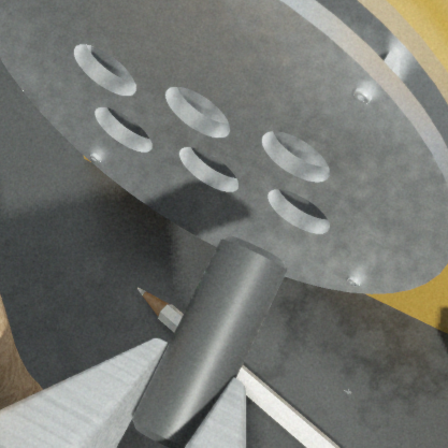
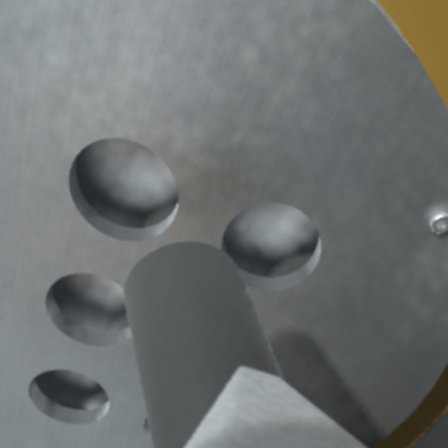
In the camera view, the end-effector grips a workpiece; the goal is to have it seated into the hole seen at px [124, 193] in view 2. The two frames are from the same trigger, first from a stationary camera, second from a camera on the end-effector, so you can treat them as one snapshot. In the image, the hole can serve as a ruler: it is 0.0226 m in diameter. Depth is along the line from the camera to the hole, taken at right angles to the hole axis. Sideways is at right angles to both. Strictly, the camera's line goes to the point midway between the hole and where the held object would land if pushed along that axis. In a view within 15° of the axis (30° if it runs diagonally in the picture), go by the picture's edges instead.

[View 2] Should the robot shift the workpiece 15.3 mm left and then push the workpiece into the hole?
Not yet. Tilt the workpiece's rear end 17 degrees left, pivoting on its tip. Then make that move, and guide it straight in.
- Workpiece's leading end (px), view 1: [256, 249]
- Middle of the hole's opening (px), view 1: [295, 157]
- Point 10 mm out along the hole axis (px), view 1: [278, 183]
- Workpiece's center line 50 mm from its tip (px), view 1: [179, 409]
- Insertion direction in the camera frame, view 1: [0.46, -0.74, 0.49]
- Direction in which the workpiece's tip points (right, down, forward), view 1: [0.42, -0.88, 0.23]
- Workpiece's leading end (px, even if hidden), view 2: [182, 285]
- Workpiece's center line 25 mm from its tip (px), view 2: [211, 384]
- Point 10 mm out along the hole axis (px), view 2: [115, 216]
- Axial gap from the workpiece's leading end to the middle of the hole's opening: 25.0 mm
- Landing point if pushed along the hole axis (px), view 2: [194, 219]
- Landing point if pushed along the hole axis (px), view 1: [297, 183]
